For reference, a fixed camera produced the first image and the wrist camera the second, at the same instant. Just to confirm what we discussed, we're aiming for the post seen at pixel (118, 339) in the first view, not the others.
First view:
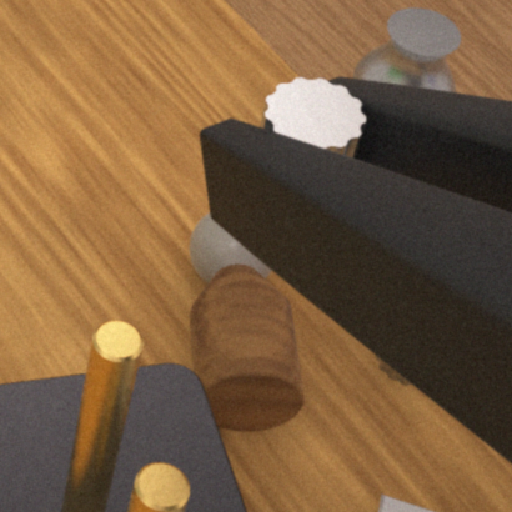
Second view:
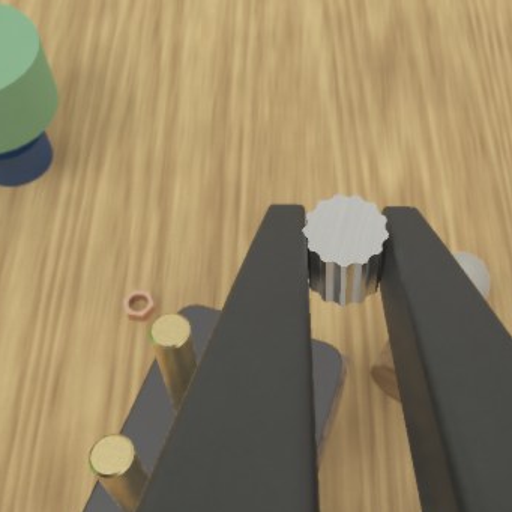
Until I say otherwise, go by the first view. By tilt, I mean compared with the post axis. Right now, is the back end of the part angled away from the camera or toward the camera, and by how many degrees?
Toward the camera, 2 degrees

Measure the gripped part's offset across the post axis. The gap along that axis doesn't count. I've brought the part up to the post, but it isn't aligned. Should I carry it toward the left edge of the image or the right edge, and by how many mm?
The left edge, 21.2 mm

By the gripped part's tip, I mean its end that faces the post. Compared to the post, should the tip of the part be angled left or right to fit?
Left.

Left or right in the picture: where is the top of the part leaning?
Left

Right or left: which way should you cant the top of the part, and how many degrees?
Right, 3 degrees

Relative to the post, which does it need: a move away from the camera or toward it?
toward

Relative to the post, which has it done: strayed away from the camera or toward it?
away

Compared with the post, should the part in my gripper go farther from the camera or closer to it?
It should go closer to the camera.
